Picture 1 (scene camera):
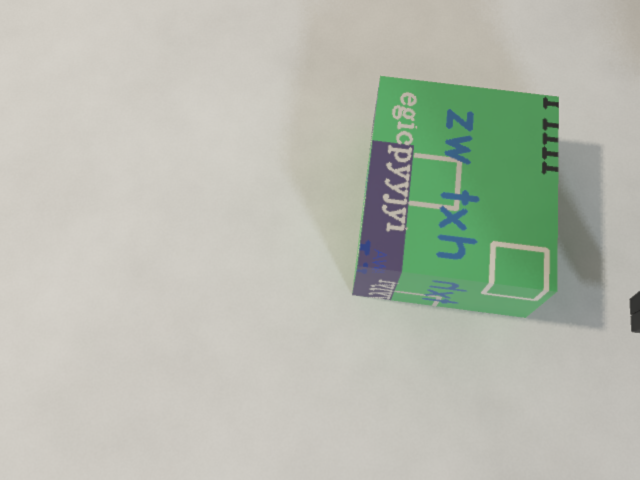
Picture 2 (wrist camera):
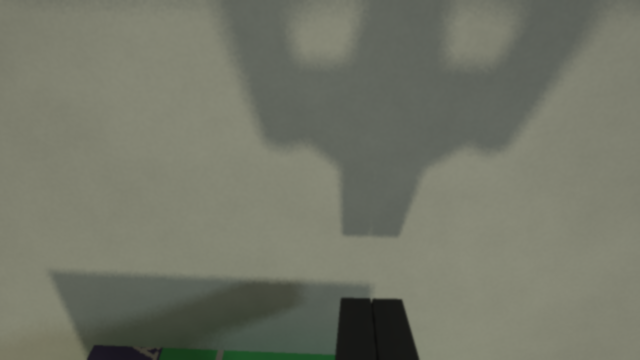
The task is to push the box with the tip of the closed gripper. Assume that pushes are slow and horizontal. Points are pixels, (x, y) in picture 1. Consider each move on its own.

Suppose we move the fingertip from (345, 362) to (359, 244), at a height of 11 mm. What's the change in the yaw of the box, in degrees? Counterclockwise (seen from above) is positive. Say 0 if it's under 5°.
-27

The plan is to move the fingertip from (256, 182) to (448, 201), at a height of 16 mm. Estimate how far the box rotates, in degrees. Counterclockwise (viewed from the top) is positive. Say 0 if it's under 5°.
0

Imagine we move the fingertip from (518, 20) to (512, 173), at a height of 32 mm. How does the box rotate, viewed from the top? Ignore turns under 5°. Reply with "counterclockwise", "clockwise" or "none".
clockwise

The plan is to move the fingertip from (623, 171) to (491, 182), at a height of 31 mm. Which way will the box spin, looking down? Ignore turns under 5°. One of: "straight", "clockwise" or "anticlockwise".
straight

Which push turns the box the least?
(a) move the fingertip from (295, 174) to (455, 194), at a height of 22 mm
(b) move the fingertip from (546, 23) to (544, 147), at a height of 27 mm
(a)

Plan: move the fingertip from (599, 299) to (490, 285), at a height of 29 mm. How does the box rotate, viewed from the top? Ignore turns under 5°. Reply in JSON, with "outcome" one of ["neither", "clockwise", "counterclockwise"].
{"outcome": "clockwise"}
